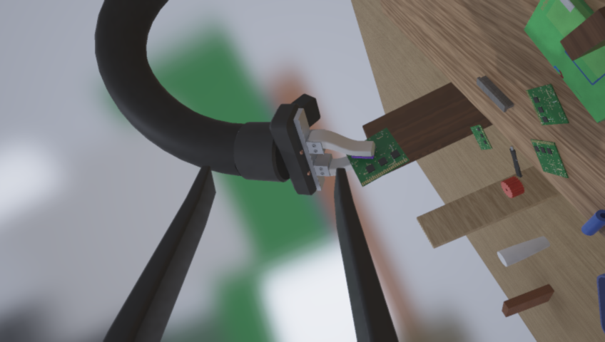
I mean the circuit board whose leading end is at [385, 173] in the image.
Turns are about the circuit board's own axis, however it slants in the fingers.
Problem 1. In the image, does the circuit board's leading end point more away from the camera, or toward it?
toward
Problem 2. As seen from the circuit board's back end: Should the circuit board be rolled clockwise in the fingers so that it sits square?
no
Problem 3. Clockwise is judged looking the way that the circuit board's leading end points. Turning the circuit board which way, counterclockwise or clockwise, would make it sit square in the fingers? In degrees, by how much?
counterclockwise, 16°
